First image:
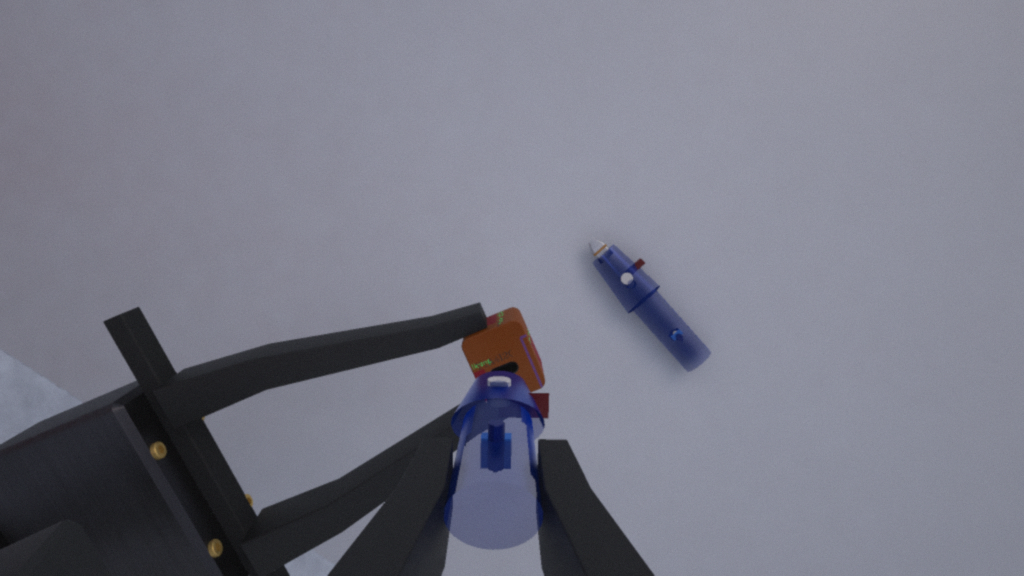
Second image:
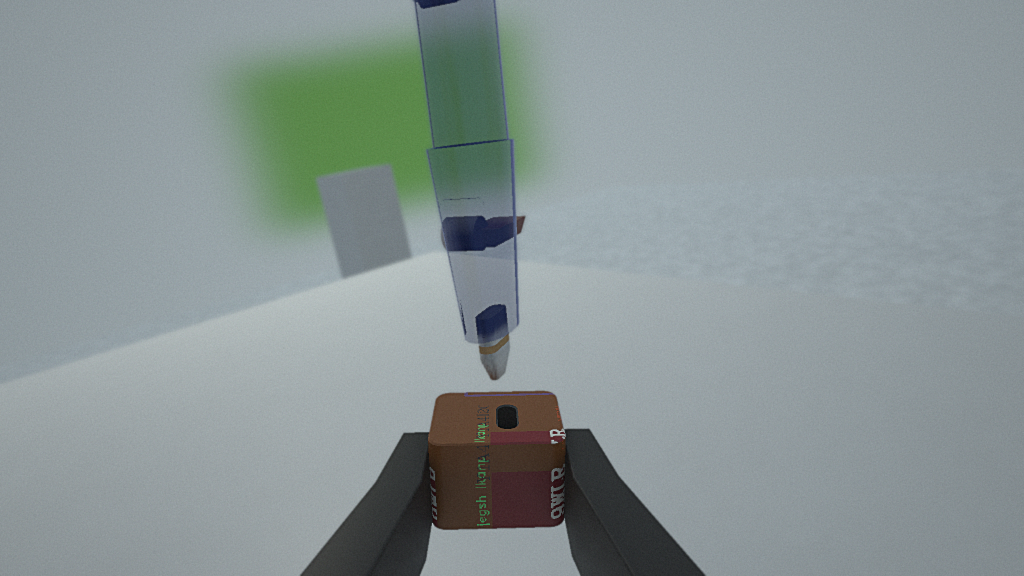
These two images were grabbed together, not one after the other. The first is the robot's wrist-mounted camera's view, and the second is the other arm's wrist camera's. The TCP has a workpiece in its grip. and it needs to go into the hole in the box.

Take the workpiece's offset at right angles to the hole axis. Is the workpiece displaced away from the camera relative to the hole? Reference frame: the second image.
No
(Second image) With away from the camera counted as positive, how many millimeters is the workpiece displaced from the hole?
-1 mm
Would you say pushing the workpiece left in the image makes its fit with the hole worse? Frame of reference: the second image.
Yes
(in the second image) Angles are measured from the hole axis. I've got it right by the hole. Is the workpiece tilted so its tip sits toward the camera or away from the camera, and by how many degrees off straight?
Tip toward the camera, 1.5°
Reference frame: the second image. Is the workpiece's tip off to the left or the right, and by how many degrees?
The right, 5.1°
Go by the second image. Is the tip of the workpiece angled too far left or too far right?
Too far right
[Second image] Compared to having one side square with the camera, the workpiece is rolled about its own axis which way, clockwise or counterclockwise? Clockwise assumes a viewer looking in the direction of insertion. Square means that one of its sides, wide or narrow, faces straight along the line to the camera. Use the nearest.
clockwise
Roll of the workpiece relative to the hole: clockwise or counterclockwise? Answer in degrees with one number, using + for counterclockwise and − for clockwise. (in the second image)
-23.9
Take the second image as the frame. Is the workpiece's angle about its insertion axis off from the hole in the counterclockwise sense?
No.
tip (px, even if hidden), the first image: (500, 376)
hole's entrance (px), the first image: (504, 370)
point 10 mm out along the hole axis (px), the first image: (504, 383)
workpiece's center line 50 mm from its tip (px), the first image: (496, 444)
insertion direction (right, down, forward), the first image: [0.00, -0.21, 0.98]
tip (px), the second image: (498, 375)
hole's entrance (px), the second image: (507, 416)
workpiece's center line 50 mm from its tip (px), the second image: (462, 62)
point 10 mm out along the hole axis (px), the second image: (506, 362)
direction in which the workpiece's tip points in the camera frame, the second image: [0.10, 0.96, 0.25]
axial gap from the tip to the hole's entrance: 0.008 m
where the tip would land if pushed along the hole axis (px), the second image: (498, 418)
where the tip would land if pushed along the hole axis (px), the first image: (500, 367)
